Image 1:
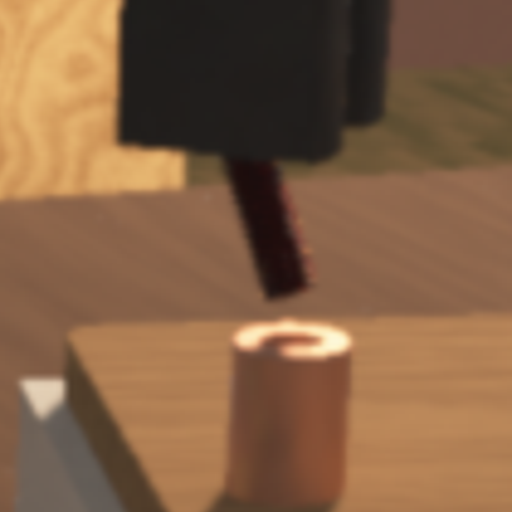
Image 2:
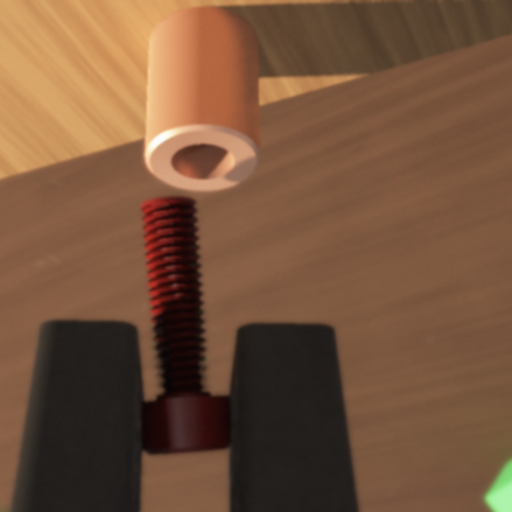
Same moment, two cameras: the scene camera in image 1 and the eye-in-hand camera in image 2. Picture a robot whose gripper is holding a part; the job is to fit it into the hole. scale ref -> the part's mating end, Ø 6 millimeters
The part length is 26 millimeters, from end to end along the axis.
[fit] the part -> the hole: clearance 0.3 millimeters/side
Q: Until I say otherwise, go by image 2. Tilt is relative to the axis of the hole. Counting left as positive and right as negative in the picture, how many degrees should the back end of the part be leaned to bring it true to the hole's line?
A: 5°
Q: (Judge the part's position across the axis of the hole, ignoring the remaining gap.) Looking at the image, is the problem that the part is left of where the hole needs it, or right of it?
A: It's left of it.
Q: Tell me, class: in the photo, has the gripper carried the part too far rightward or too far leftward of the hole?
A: It has carried it too far leftward.
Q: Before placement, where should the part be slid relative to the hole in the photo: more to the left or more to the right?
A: It should be slid more to the right.
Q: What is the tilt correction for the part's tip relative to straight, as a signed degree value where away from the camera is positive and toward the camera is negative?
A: +19°
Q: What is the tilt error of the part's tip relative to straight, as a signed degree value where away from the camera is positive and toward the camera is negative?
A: -19°
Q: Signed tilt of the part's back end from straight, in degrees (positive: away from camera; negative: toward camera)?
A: +19°
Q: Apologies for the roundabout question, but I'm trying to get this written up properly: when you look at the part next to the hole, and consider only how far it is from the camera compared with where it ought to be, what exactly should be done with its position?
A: Move it closer to the camera
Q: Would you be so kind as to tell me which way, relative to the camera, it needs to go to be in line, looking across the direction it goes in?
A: Toward the camera
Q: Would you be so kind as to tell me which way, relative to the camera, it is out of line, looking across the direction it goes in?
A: Away from the camera
